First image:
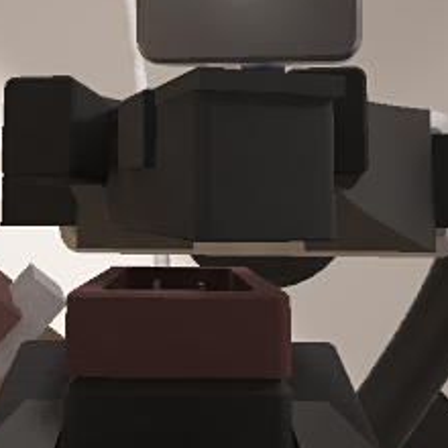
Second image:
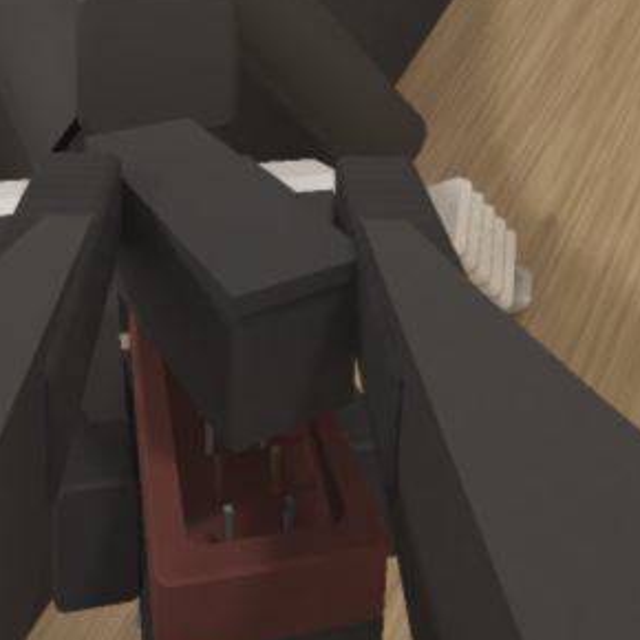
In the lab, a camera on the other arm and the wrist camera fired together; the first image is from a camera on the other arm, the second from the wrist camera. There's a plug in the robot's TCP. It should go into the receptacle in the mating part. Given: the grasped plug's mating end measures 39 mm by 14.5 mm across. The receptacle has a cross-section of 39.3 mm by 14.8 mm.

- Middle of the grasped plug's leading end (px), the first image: (200, 232)
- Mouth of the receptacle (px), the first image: (178, 276)
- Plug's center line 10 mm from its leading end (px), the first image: (200, 147)
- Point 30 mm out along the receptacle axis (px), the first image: (180, 35)
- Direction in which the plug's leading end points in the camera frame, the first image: [-0.01, 0.99, -0.10]
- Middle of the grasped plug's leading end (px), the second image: (205, 317)
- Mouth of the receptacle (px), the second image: (231, 377)
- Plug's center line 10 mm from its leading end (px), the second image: (205, 236)
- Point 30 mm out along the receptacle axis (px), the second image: (236, 125)
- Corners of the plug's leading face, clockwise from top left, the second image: (90, 254), (189, 228), (360, 403), (230, 458)
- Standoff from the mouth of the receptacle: 5 mm
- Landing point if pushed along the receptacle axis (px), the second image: (205, 359)
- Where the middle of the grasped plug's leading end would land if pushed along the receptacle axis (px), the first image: (200, 278)
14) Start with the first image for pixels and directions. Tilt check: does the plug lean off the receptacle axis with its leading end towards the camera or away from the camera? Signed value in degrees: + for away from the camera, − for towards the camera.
+2
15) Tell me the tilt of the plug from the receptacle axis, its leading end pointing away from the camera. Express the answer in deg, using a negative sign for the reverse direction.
+2
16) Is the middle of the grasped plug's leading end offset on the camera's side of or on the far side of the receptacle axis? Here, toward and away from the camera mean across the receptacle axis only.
Camera's side
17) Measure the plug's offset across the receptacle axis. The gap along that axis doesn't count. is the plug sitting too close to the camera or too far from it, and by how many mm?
too close to the camera, 3 mm
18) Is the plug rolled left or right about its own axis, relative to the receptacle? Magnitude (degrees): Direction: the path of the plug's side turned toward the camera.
18° right
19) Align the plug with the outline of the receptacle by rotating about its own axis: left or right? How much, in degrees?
18° left
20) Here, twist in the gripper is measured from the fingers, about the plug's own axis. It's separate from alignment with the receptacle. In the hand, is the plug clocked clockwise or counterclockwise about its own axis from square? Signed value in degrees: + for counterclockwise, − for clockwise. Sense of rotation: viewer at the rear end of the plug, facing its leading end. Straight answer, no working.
+28
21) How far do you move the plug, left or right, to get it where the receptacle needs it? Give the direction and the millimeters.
3 mm left
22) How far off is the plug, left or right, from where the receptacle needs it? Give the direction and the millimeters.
3 mm right
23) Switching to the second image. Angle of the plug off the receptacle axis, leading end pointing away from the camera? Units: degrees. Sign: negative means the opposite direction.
-2
